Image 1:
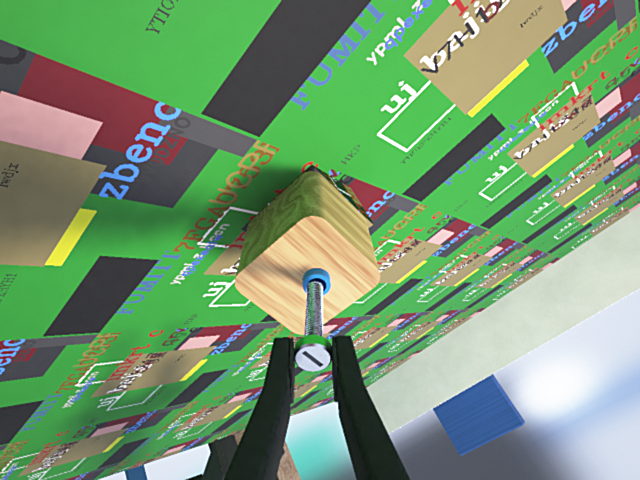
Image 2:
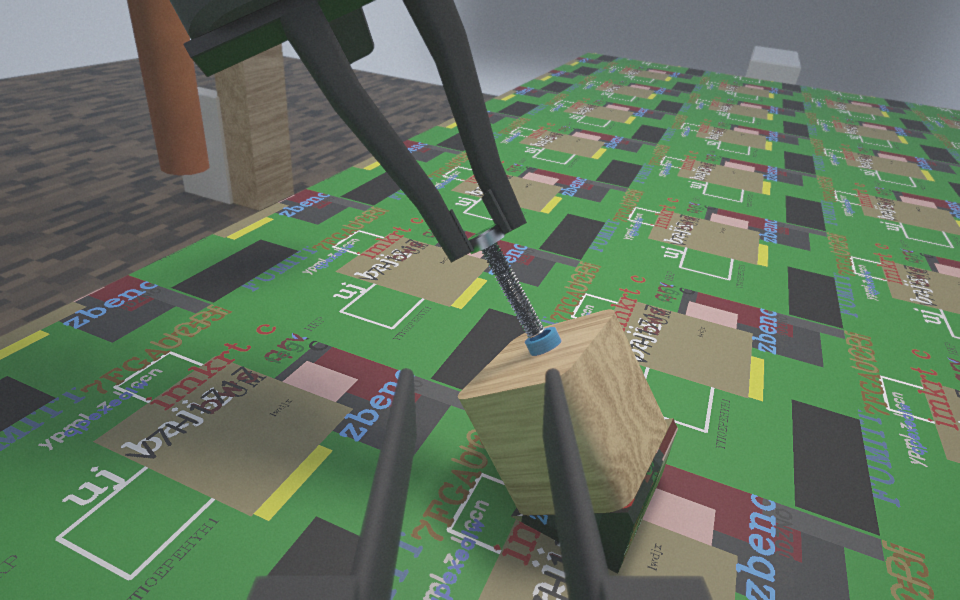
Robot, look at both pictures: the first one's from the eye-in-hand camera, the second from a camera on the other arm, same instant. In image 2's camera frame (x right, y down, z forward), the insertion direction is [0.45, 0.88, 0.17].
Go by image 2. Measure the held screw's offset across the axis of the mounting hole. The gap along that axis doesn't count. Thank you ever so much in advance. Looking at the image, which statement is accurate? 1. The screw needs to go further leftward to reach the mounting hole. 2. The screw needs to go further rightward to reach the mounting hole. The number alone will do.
2
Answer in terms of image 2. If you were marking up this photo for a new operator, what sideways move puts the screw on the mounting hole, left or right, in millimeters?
Right, 1.0 mm
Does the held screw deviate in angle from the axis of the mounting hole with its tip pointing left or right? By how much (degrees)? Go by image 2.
2 degrees right
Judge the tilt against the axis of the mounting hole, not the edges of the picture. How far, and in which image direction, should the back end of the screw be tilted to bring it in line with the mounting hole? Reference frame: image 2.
2° to the right
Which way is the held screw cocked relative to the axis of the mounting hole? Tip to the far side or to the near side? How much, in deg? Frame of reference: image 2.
0 degrees
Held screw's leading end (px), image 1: (314, 287)
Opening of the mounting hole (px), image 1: (316, 285)
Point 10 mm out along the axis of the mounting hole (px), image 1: (317, 298)
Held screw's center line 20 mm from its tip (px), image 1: (314, 314)
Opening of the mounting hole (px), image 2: (540, 335)
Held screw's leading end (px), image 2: (536, 333)
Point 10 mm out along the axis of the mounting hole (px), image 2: (529, 313)
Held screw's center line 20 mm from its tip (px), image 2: (512, 290)
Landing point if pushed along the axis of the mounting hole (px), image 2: (537, 336)
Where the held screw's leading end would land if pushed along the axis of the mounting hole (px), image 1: (314, 285)
